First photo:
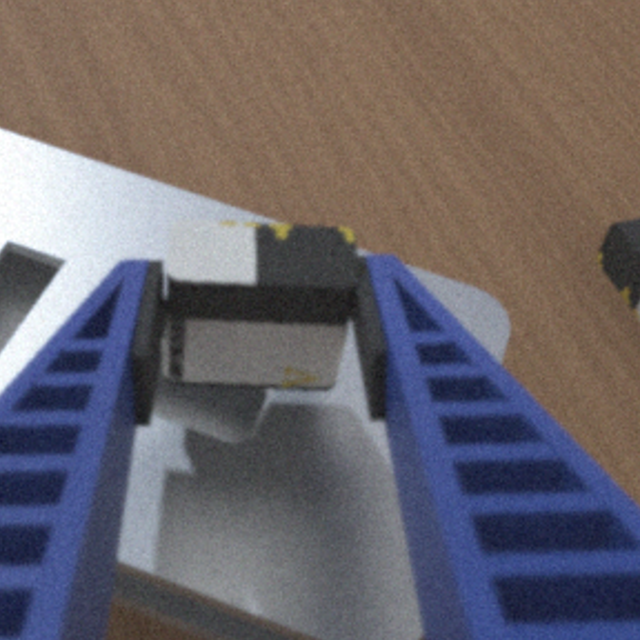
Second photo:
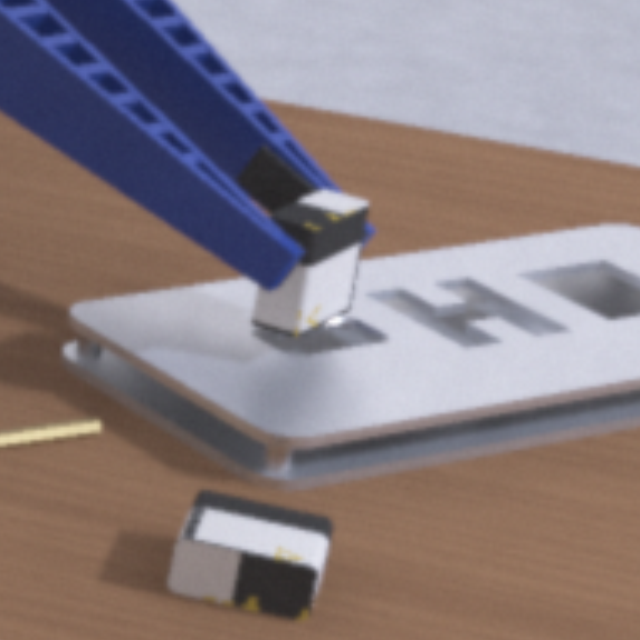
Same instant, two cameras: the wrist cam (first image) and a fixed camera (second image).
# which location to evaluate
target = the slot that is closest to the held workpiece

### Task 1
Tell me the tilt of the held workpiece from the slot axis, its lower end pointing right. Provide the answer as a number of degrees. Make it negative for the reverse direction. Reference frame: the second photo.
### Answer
2
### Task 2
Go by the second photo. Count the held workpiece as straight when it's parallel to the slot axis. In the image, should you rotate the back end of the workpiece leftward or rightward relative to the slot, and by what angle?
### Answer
Rightward, 2°
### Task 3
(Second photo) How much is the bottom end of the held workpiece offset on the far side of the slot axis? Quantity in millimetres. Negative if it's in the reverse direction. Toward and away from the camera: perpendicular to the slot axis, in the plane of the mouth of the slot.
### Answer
-8.8
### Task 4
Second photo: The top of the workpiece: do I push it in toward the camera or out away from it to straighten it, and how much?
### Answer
In toward the camera, 2 degrees
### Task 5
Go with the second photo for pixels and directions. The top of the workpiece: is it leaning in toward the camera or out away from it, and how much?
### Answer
Out away from the camera, 2 degrees
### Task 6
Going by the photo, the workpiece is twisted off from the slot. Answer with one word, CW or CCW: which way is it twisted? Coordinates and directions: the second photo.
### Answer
CCW
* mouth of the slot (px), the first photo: (176, 381)
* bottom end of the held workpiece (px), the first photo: (249, 358)
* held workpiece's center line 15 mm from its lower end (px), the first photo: (259, 288)
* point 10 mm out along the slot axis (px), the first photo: (180, 335)
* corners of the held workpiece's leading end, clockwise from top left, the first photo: (165, 325), (332, 332), (336, 391), (162, 385)
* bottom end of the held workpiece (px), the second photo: (301, 316)
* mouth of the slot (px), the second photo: (320, 335)
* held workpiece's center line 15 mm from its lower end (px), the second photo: (314, 243)
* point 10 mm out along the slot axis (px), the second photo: (330, 287)
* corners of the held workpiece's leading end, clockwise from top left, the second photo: (248, 324), (305, 295), (353, 309), (297, 338)
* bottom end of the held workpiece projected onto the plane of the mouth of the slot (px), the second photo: (295, 347)
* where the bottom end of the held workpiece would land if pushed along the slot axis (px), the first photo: (245, 386)
